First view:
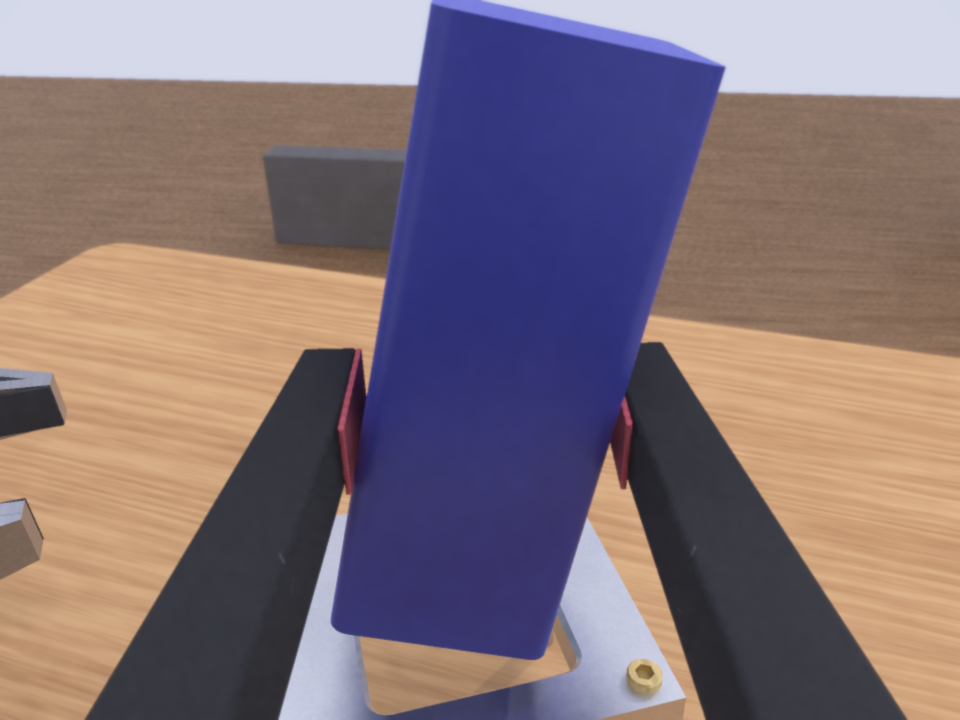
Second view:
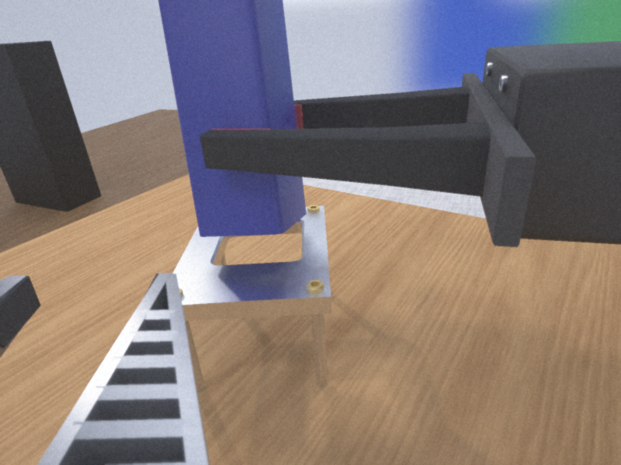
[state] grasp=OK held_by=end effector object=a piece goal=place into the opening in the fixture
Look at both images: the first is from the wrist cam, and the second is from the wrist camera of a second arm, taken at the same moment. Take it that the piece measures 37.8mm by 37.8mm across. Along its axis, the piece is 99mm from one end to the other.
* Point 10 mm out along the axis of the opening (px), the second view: (258, 220)
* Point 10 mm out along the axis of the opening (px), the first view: (453, 572)
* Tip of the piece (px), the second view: (256, 224)
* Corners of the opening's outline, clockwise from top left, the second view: (227, 223), (302, 219), (301, 259), (211, 264)
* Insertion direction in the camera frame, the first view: [0.02, 0.86, 0.52]
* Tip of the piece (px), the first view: (441, 574)
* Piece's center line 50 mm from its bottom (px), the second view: (239, 108)
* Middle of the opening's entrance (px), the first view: (455, 609)
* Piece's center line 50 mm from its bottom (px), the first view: (495, 337)
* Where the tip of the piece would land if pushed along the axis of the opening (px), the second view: (258, 242)
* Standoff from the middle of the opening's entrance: 9.4 mm

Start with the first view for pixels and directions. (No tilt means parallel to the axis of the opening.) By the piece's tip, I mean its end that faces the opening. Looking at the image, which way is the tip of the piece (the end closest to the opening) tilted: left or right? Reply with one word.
left

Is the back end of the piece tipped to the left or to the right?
right

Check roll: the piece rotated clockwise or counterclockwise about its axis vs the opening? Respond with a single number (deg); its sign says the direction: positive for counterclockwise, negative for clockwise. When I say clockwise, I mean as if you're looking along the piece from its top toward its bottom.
-14

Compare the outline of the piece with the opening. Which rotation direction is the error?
Clockwise

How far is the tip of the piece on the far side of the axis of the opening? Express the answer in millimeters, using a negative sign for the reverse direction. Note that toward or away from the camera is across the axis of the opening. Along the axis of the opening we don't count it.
0.2

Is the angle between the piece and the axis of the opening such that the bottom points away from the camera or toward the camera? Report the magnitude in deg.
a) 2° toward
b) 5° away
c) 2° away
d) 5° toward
d
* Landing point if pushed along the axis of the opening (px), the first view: (443, 609)
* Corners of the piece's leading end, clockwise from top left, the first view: (354, 501), (531, 528), (547, 662), (327, 631)
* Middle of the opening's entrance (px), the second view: (260, 240)
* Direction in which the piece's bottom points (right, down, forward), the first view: [-0.20, 0.89, 0.42]

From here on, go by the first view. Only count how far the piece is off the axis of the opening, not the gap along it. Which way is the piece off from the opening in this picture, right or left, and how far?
Left, 2.3 mm

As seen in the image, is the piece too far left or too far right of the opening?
Too far left
